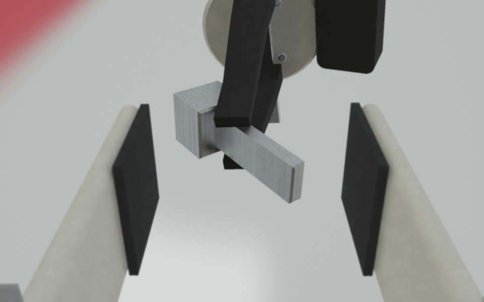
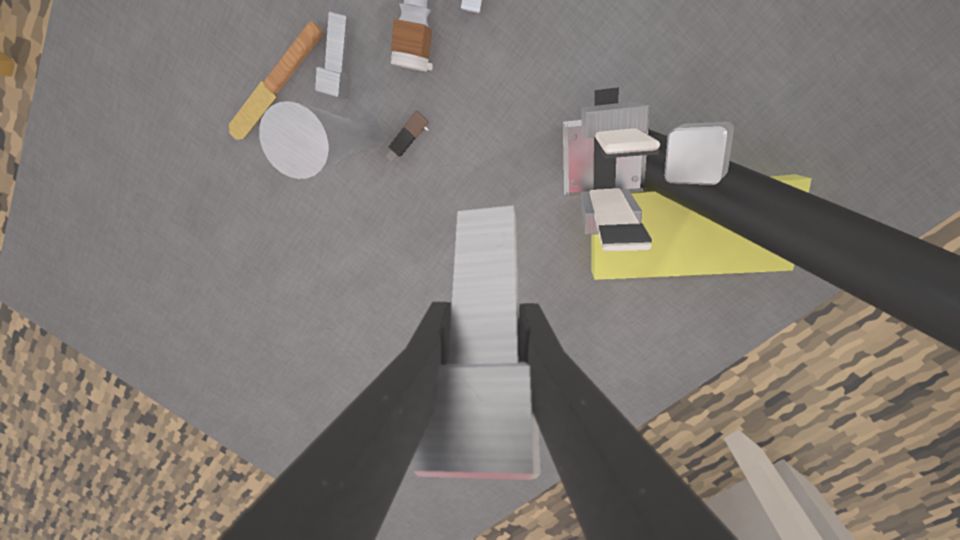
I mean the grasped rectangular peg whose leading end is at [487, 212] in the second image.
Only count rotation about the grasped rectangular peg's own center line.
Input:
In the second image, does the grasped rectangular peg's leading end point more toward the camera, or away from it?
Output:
Away

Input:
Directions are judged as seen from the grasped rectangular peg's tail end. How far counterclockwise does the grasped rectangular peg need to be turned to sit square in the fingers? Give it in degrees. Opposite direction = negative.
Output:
-11
